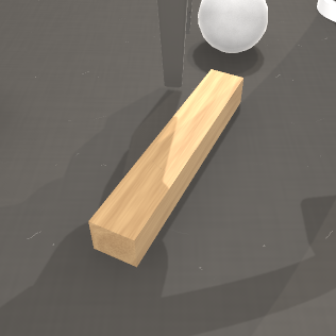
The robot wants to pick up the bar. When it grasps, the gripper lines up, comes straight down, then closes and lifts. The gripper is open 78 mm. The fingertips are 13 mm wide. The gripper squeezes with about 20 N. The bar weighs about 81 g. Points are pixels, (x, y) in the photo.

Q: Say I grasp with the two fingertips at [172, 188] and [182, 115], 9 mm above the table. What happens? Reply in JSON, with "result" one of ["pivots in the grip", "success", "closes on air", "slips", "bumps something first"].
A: {"result": "bumps something first"}
